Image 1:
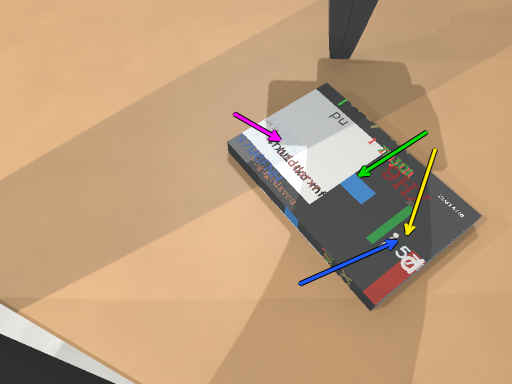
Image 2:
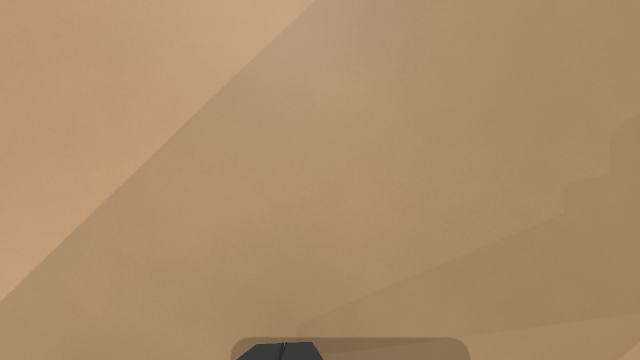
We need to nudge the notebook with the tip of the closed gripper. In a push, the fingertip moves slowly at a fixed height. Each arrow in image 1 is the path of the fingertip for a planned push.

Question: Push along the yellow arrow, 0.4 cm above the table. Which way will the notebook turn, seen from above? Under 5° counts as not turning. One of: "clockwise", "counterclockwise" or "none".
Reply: clockwise
